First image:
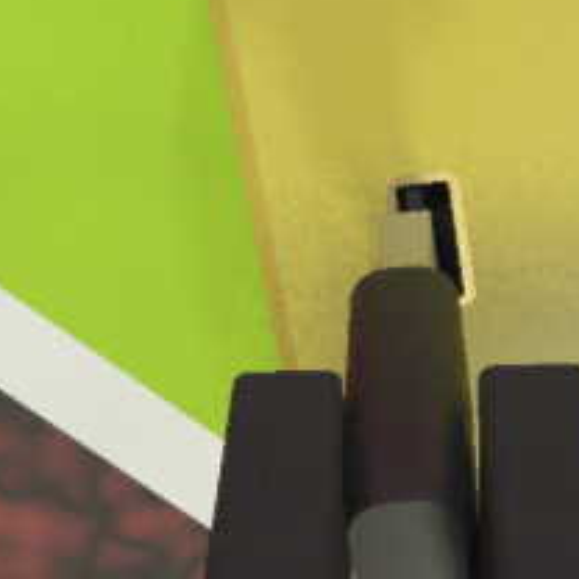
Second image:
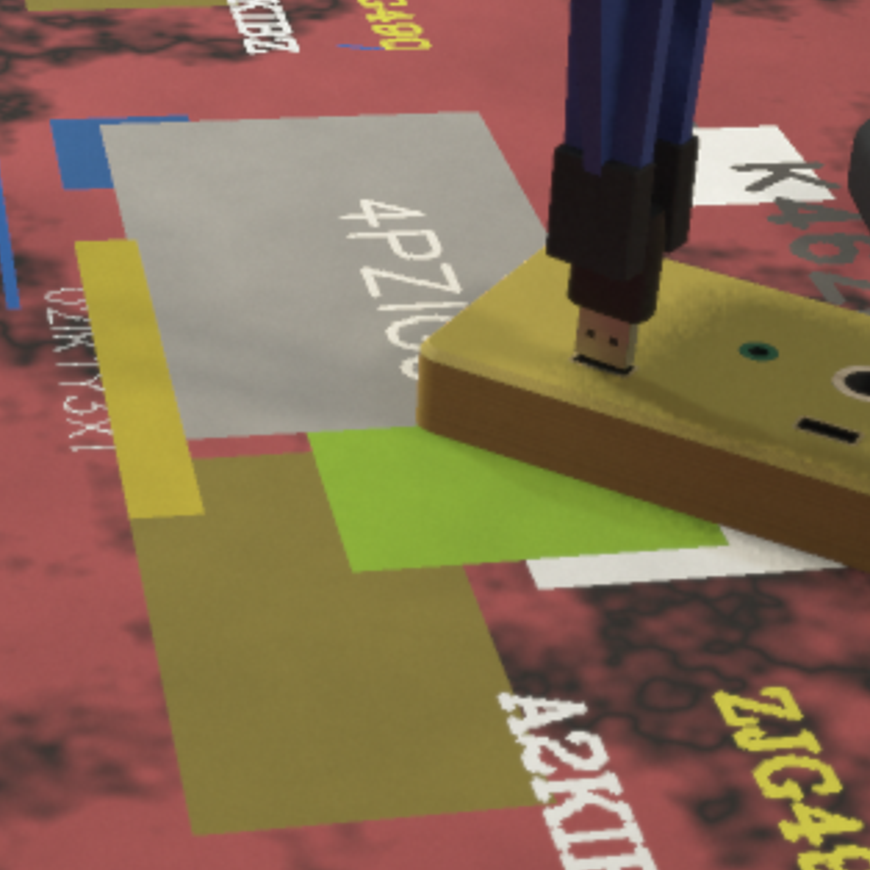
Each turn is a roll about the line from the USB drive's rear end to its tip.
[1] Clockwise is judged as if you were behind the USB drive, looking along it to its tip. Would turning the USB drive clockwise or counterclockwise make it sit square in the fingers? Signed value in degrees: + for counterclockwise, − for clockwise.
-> -5
